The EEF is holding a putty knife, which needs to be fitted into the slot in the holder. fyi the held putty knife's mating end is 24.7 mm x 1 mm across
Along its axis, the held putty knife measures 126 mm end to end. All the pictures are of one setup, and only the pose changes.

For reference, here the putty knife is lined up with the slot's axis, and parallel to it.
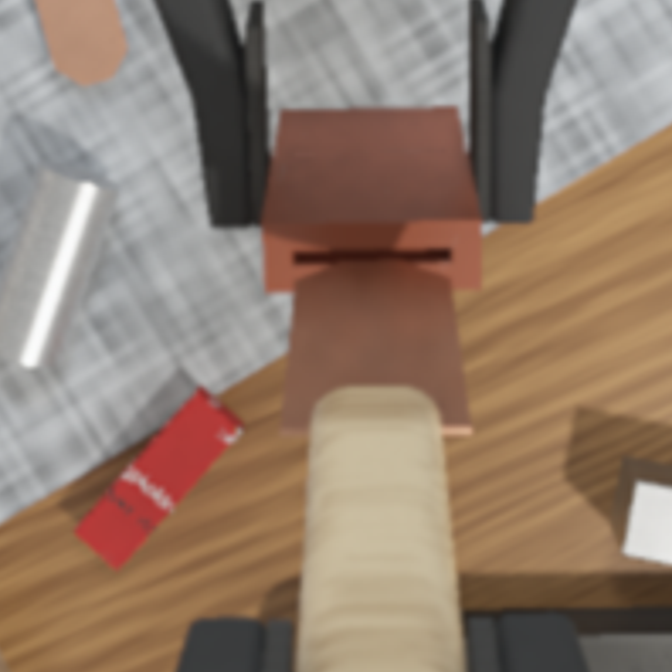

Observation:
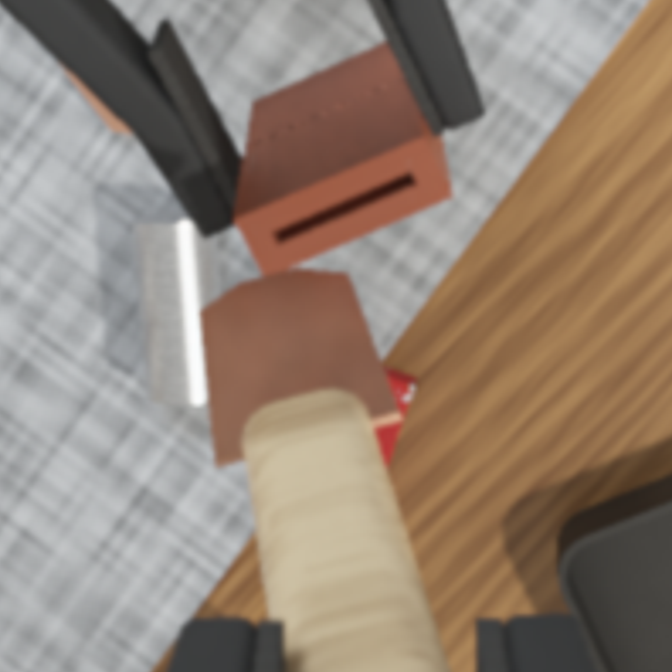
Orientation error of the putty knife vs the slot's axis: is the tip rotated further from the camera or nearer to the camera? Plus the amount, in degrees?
Further, 3°
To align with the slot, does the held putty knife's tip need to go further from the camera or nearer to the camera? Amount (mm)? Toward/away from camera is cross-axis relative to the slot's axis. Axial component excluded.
Nearer, 5.9 mm
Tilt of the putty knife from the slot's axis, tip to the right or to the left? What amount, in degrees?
Left, 7°
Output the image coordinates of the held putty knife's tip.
(269, 275)
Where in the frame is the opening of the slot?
(343, 208)
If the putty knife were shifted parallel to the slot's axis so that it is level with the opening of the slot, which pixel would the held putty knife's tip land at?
(272, 238)
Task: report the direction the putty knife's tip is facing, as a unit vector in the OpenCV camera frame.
[-0.12, -0.25, 0.96]
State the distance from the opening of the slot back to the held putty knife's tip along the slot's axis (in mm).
15.0 mm

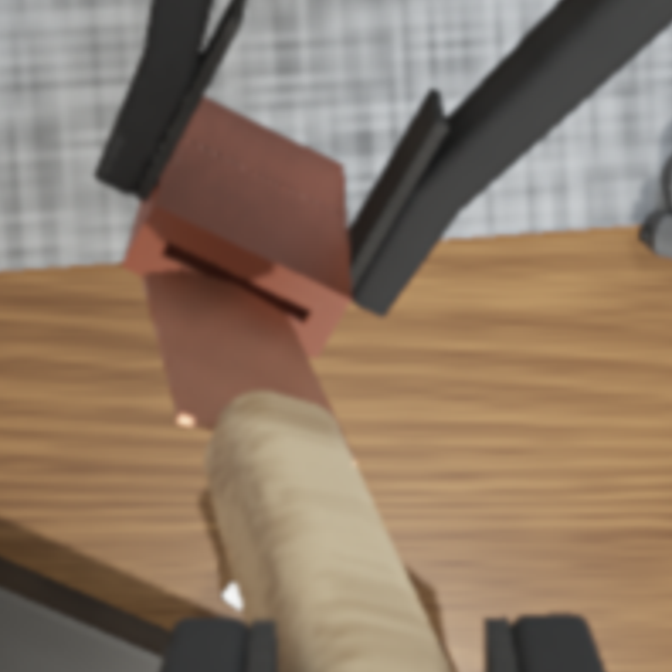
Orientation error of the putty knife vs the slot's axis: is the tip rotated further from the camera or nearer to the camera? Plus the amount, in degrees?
Further, 4°
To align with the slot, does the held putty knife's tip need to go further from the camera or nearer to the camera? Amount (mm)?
Further, 0.8 mm
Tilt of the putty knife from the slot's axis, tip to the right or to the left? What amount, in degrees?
Left, 11°
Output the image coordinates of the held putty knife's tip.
(208, 278)
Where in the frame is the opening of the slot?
(236, 283)
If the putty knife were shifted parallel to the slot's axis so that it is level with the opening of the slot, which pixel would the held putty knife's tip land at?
(209, 275)
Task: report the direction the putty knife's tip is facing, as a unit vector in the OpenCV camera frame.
[-0.21, -0.25, 0.95]
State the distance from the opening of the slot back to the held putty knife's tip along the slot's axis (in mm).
1.0 mm

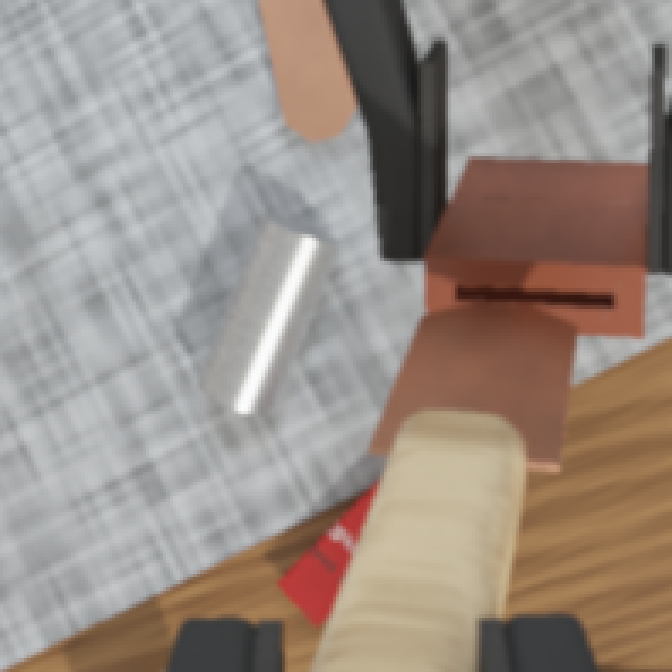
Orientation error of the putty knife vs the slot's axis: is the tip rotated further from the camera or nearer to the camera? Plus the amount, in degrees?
0°
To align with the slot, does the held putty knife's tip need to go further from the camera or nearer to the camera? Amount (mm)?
Nearer, 1.3 mm
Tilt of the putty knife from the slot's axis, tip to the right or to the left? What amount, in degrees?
0°
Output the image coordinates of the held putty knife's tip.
(504, 305)
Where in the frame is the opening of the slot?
(533, 297)
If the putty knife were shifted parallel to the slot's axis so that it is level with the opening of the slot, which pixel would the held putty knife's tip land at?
(506, 297)
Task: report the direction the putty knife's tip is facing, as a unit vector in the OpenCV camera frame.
[0.21, -0.20, 0.96]
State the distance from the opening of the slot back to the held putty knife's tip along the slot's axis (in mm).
3.6 mm

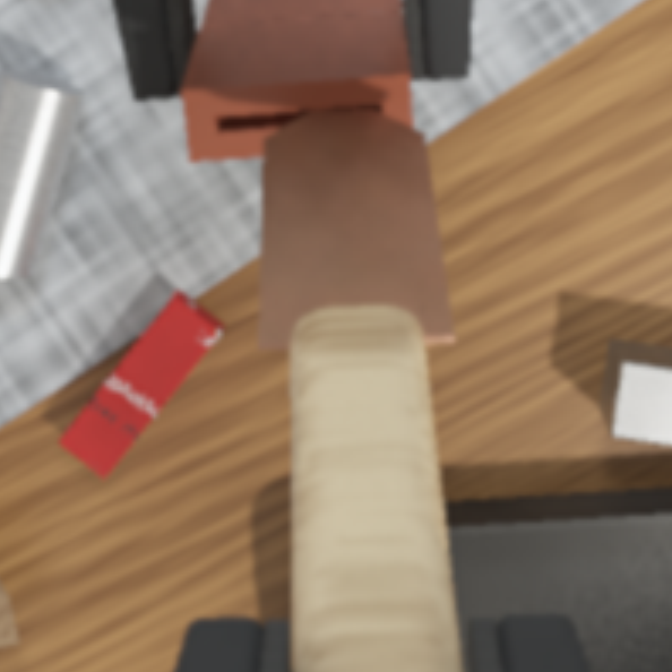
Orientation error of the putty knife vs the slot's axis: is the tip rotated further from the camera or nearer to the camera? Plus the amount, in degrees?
Nearer, 11°
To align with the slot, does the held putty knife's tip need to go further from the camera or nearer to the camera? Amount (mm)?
Further, 1.8 mm
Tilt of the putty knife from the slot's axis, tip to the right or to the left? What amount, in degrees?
Left, 2°
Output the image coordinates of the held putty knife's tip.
(342, 111)
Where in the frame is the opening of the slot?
(298, 119)
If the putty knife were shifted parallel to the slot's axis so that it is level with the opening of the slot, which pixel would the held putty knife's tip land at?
(342, 110)
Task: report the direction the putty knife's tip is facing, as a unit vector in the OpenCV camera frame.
[-0.02, -0.50, 0.87]
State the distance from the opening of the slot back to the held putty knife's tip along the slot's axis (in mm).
0.3 mm

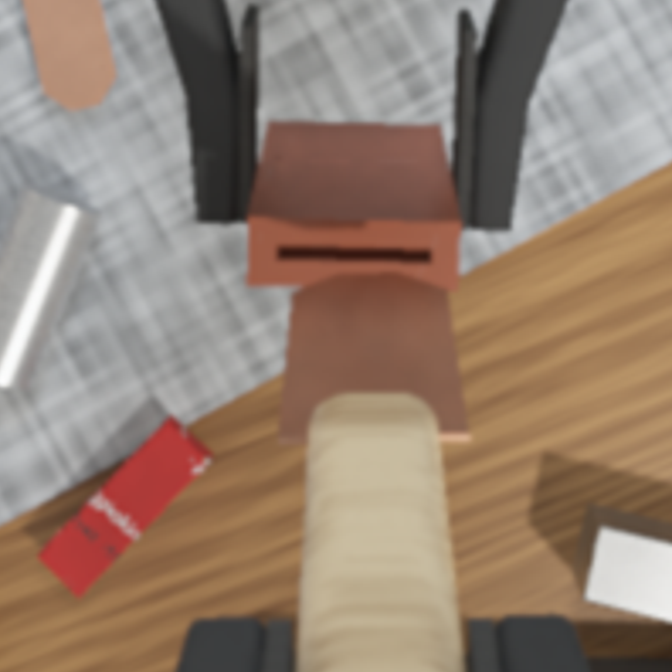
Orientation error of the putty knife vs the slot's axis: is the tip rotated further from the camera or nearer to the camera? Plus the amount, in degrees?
Nearer, 2°
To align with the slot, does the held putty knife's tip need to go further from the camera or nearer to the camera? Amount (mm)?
Nearer, 0.2 mm
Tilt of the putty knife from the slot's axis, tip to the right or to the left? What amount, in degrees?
0°
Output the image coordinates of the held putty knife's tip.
(368, 274)
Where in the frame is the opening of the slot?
(353, 254)
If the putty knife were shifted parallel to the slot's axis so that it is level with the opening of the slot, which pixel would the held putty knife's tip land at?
(368, 255)
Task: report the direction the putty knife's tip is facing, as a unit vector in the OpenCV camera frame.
[0.02, -0.25, 0.97]
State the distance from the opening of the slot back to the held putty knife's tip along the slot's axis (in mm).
8.7 mm

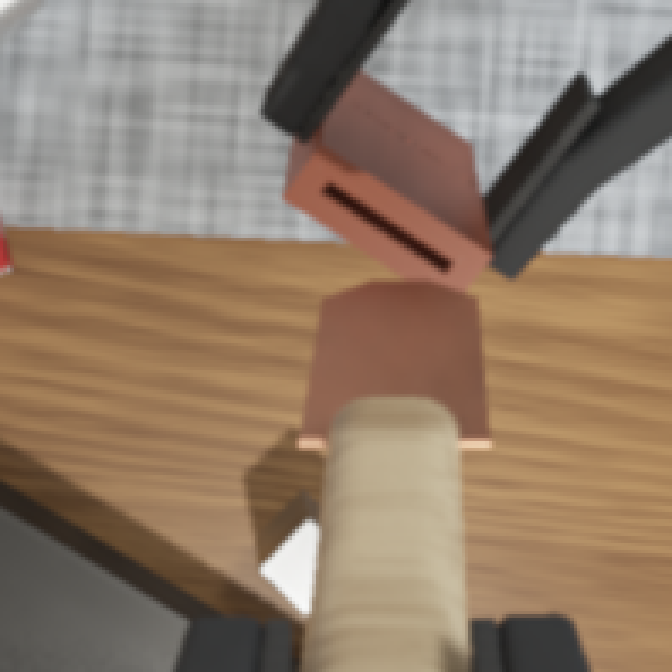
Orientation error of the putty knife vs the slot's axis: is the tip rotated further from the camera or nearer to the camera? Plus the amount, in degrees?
Further, 1°
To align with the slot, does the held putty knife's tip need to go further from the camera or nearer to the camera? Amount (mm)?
Nearer, 3.2 mm
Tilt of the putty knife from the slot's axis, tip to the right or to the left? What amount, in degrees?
Right, 2°
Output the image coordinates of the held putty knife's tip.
(400, 281)
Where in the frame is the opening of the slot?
(387, 227)
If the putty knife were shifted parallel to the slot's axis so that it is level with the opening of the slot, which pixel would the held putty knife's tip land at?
(399, 245)
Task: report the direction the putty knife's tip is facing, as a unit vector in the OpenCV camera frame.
[0.07, -0.24, 0.97]
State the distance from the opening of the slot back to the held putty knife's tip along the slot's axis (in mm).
16.0 mm
